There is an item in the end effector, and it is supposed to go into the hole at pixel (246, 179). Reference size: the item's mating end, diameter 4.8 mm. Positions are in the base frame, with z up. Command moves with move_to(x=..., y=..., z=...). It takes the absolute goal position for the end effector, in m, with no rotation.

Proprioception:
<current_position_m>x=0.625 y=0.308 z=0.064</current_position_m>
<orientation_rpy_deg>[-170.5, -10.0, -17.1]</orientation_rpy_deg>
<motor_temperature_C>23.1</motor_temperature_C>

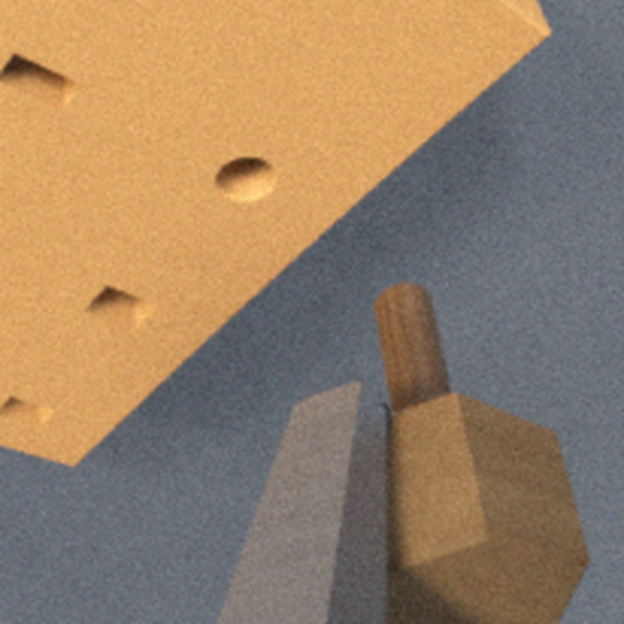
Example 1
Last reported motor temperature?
23.1 C

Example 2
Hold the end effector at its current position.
move_to(x=0.625, y=0.308, z=0.064)
